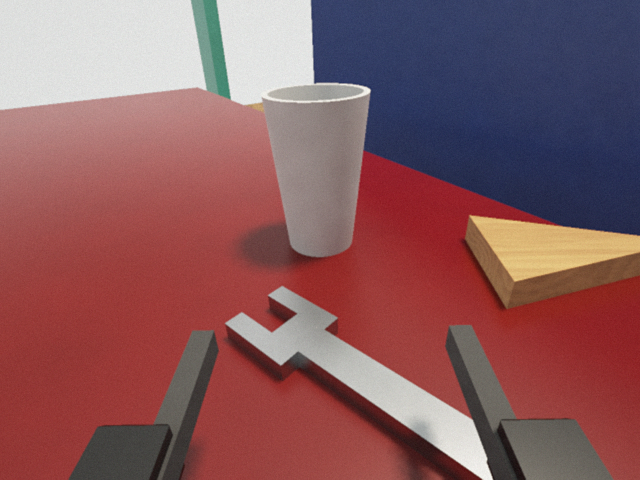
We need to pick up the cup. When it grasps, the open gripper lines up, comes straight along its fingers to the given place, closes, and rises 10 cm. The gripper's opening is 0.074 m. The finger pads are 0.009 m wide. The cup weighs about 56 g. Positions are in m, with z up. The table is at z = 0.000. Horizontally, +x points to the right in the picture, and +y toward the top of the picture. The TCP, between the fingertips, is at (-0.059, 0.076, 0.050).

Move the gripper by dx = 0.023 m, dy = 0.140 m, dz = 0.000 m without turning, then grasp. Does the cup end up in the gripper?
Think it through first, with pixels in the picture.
Open fingertips: (303, 178) and (418, 174)
Their height above the table: 0.050 m
Way in: a finger hits the cup at (299, 184).
Answer: No.
